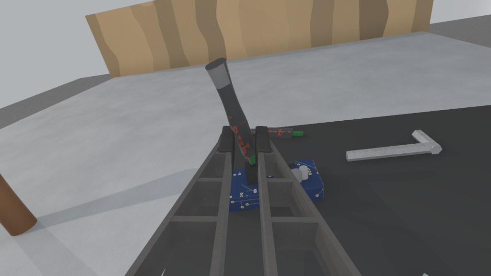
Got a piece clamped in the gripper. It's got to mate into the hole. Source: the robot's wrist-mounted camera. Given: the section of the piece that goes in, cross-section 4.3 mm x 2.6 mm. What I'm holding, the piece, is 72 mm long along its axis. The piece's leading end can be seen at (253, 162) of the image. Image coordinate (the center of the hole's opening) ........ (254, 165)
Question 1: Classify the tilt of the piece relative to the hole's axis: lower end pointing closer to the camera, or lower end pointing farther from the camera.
Farther

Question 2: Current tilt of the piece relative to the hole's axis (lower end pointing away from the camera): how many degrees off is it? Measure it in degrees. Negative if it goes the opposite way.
+19

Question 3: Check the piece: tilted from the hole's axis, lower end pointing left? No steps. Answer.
No

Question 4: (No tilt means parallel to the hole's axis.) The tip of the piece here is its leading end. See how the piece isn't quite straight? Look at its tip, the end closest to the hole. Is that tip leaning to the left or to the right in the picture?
Right

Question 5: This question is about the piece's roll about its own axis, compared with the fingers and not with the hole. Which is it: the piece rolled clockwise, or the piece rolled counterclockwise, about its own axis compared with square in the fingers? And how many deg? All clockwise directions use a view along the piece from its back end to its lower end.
Unclear from this view: somewhere between 12° counterclockwise and 74° counterclockwise. A closer look or another angle would help.

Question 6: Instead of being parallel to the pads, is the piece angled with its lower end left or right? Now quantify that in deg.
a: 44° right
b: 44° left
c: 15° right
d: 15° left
c

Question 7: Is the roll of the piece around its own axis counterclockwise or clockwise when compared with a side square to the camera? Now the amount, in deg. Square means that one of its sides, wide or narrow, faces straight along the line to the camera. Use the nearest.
Can't tell exactly from this view: somewhere between 10° clockwise and 52° counterclockwise. I'd look again from closer, or from another side.

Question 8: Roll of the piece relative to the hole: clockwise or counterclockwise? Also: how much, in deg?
Can't tell exactly from this view: probably between 15° counterclockwise and 77° counterclockwise. A closer look or another angle would help.

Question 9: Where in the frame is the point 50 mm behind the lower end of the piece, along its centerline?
(230, 103)

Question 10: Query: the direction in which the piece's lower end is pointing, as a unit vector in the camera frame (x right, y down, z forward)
[0.25, 0.64, 0.73]

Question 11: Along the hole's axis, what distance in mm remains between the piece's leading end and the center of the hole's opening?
2.4 mm

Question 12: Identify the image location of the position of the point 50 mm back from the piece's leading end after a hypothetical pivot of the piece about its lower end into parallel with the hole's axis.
(239, 85)

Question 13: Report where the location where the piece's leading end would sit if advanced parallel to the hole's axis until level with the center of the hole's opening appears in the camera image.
(254, 165)
